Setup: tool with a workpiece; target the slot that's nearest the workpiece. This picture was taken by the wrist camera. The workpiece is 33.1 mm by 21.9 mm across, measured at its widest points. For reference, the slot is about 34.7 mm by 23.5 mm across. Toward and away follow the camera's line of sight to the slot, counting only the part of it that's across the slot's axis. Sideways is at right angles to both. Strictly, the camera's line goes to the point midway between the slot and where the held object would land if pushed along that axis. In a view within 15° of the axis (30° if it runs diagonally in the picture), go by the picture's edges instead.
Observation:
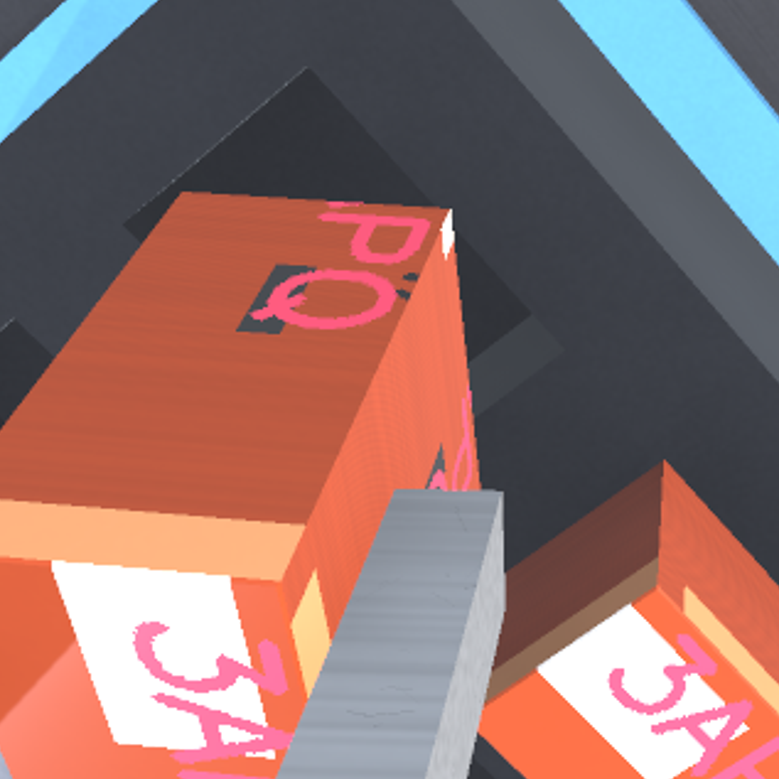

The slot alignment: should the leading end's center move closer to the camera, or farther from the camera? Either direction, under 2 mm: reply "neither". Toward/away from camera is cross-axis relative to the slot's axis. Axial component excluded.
neither
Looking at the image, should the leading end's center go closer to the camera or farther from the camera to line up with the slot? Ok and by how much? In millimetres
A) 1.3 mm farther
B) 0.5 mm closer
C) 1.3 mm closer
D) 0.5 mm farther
C
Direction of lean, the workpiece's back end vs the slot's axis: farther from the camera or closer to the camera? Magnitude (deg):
farther, 15 deg
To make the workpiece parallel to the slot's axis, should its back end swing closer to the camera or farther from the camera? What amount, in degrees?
closer, 15 deg
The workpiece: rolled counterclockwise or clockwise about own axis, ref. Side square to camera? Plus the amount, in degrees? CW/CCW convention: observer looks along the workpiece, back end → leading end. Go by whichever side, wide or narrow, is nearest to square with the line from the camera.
counterclockwise, 27 deg
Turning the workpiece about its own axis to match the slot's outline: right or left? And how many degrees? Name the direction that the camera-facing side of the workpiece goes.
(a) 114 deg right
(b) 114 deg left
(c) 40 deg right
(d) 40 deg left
d
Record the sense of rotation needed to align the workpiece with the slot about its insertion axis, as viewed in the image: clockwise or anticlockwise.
anticlockwise
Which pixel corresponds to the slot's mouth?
[347, 288]
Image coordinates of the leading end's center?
[344, 361]
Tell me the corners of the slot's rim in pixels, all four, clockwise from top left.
[122, 224], [307, 65], [565, 350], [382, 487]
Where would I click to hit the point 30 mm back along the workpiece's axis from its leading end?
[211, 631]
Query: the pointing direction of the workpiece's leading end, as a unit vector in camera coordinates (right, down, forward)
[0.11, -0.57, 0.81]
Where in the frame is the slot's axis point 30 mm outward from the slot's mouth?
[249, 438]
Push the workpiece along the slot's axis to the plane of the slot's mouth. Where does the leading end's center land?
[370, 315]
